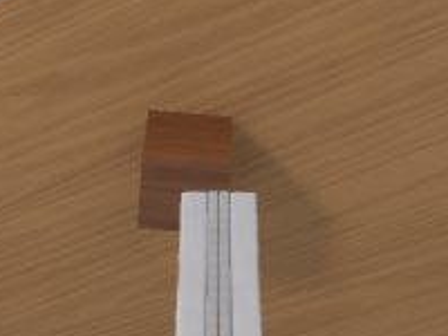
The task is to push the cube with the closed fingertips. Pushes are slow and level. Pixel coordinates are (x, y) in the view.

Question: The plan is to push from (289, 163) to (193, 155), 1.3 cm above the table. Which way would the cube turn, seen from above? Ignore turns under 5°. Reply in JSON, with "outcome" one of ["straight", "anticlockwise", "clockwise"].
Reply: {"outcome": "anticlockwise"}

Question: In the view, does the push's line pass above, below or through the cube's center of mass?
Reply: Above it

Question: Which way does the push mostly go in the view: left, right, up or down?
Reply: left
